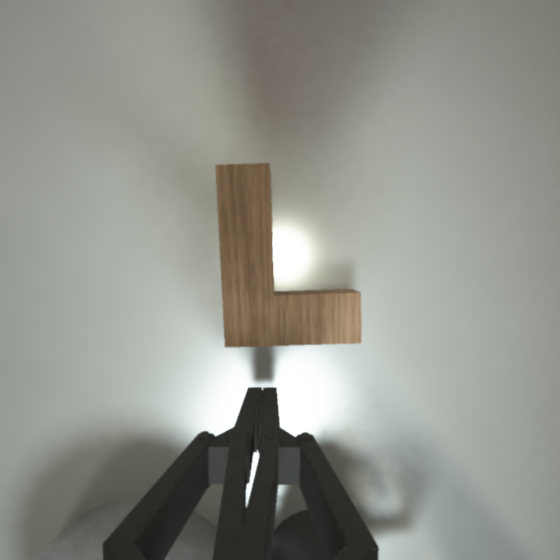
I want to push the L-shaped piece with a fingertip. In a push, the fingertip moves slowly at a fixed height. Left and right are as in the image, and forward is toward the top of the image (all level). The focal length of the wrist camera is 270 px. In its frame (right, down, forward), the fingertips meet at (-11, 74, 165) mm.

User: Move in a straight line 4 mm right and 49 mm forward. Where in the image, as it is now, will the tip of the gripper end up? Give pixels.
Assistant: (268, 322)

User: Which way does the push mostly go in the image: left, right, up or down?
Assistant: up

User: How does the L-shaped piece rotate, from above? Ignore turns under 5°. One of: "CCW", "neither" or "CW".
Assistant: neither
